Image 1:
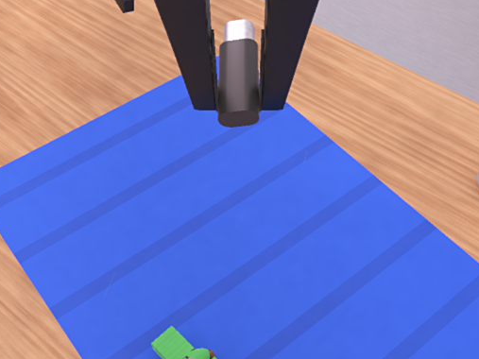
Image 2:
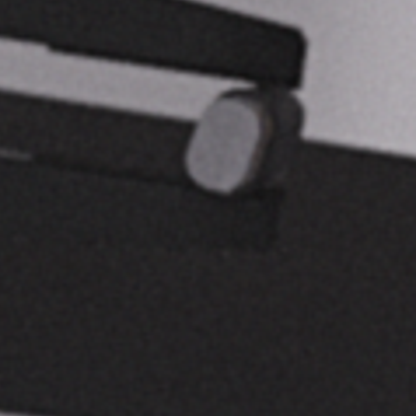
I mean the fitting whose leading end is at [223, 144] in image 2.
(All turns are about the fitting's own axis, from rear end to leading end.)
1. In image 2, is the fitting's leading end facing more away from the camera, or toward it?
toward

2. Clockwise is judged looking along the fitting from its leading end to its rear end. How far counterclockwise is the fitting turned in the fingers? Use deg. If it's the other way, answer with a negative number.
-12
